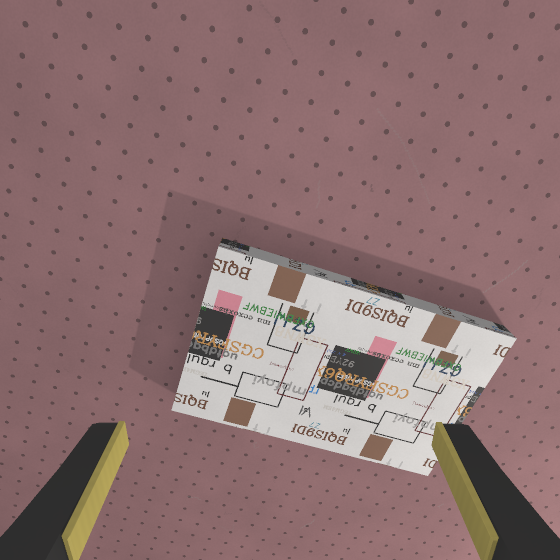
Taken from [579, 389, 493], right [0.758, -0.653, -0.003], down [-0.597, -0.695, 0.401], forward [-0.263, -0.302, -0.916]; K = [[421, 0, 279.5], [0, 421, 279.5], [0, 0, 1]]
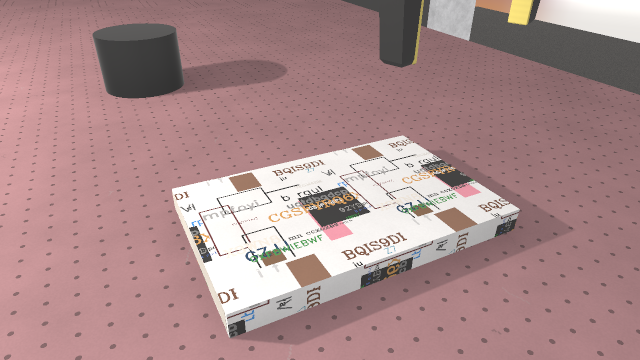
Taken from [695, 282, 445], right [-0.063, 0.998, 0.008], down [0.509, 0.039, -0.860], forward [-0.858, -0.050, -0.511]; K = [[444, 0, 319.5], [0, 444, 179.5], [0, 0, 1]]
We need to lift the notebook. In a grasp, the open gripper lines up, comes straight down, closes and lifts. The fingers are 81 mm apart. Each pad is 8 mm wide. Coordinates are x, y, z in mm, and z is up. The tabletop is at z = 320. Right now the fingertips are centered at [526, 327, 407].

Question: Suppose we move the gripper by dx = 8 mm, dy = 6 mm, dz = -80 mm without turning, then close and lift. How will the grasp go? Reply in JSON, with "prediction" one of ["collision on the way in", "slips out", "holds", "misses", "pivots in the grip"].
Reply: {"prediction": "slips out"}

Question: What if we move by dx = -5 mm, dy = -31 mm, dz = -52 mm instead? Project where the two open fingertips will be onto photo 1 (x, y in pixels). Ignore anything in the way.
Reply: [220, 387] and [421, 388]

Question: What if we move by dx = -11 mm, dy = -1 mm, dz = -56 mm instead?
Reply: [159, 344] and [364, 344]
